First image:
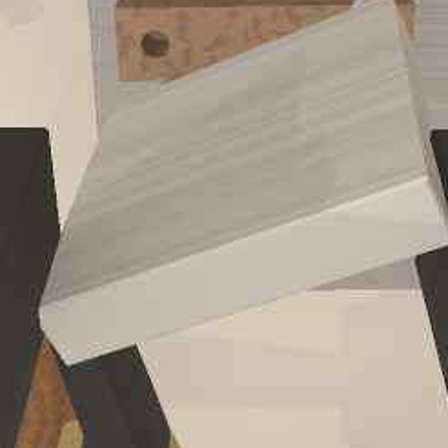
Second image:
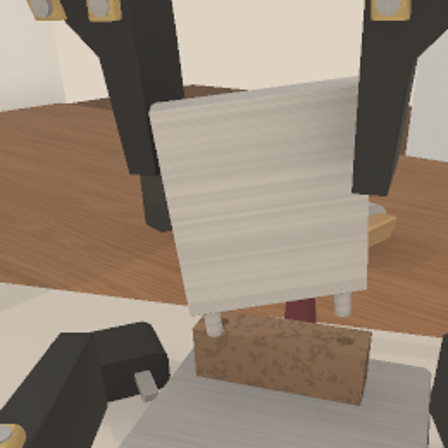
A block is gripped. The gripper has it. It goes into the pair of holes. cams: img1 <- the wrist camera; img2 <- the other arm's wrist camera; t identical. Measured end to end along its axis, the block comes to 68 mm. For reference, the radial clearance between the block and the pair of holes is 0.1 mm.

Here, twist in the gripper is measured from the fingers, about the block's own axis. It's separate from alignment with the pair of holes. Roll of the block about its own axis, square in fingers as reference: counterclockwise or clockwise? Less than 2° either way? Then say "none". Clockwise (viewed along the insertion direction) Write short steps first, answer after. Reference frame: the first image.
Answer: Across its leading end, its midline runs from x=152, y=92 to x=377, y=3
Square in the fingers, that would run from x=139, y=45 to x=385, y=53
So it's rolled about 25° counterclockwise
So: counterclockwise
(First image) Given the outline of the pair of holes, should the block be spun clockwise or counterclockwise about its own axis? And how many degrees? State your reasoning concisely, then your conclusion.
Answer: Across its leading end, its midline runs from x=152, y=92 to x=377, y=3
Matched to the pair of holes, that would run from x=139, y=47 to x=385, y=51
So it's rolled about 24° counterclockwise
So: clockwise, 24°
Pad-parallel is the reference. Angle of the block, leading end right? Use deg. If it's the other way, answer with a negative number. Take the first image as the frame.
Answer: 4
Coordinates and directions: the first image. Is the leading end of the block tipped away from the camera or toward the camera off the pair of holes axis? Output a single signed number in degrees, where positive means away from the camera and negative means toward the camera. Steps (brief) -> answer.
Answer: If it were straight, the block would be seen about 19° from end-on
It's seen about 24° from end-on
Its rear end leans 24 - 19 = 5° away from the camera, so its leading end points toward the camera
So: -5
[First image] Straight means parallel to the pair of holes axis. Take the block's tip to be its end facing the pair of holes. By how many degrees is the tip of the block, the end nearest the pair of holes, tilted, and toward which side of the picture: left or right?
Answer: 4° to the right
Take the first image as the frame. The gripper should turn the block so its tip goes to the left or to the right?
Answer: So the tip goes to the left.
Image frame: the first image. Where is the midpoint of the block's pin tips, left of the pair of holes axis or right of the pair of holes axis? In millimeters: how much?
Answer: left, 0.7 mm
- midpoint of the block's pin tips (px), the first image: x=260, y=49
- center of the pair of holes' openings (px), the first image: x=264, y=43
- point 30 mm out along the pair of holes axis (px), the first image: x=268, y=105
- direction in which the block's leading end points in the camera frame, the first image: [0.09, -0.47, 0.88]
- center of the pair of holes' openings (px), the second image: x=281, y=330
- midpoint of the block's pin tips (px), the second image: x=279, y=323
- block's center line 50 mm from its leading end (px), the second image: x=264, y=167
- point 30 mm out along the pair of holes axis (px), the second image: x=283, y=241
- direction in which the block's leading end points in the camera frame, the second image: [0.10, 0.82, 0.56]
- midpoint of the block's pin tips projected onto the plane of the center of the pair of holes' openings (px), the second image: x=279, y=330
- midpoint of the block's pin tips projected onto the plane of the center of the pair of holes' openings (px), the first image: x=260, y=45
